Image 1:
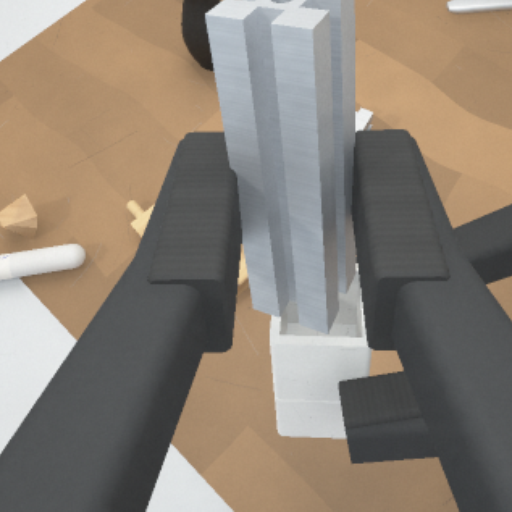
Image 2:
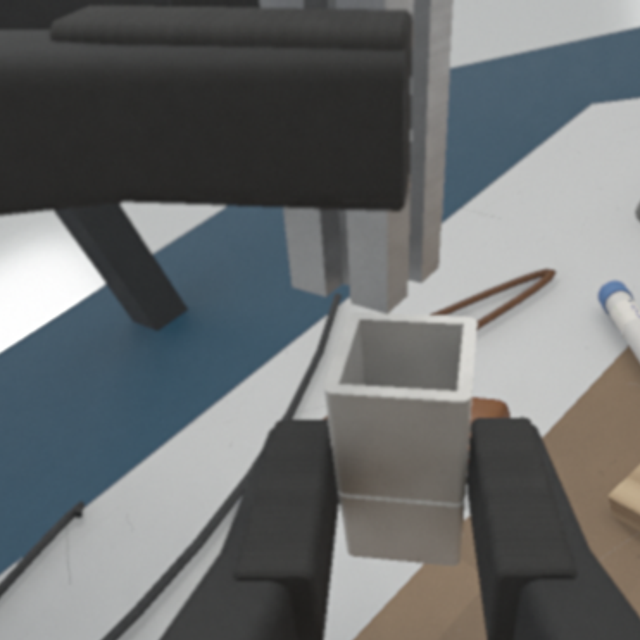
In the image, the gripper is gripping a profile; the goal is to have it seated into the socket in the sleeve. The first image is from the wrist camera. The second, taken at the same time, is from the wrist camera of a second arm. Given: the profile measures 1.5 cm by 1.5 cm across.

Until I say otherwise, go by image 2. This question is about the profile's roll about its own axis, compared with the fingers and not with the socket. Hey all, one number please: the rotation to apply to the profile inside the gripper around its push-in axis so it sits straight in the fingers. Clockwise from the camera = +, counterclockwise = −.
-25°

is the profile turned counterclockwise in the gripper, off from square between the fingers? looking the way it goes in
no

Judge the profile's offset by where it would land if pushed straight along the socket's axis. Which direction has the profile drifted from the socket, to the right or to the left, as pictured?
It has drifted to the left.

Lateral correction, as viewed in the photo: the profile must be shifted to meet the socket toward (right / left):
Right

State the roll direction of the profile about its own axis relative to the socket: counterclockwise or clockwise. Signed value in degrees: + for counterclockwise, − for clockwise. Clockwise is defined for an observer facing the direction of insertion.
-21

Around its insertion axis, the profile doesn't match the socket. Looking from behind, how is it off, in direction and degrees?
Clockwise by 21°

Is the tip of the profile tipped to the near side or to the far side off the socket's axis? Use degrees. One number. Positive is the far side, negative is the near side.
-2

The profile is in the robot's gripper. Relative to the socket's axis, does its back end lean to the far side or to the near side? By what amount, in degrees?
2° to the far side

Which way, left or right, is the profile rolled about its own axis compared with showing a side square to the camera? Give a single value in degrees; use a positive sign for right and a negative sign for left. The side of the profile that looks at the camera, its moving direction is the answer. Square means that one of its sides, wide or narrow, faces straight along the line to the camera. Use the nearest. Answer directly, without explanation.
-32

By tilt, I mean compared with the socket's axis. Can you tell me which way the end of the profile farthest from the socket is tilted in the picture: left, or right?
Right

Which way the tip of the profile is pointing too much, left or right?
It points too much to the left.

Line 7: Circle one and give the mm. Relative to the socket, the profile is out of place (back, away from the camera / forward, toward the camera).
Back, away from the camera, 3.8 mm

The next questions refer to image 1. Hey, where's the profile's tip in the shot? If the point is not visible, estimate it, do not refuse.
(305, 290)

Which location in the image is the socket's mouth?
(321, 301)

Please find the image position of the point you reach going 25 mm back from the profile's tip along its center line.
(298, 192)

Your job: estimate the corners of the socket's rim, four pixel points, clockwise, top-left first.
(284, 268), (359, 270), (362, 337), (279, 335)

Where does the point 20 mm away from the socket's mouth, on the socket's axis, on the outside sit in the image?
(321, 235)

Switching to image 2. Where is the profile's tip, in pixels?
(367, 277)

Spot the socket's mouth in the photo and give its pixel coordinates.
(404, 352)

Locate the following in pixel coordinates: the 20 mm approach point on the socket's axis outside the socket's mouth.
(401, 223)

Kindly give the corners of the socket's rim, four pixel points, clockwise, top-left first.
(359, 318), (463, 323), (457, 391), (338, 384)

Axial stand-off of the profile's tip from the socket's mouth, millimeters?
10.6 mm

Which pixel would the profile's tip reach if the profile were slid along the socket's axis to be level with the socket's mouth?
(371, 339)

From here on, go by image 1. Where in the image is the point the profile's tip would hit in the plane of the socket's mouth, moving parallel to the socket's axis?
(306, 323)
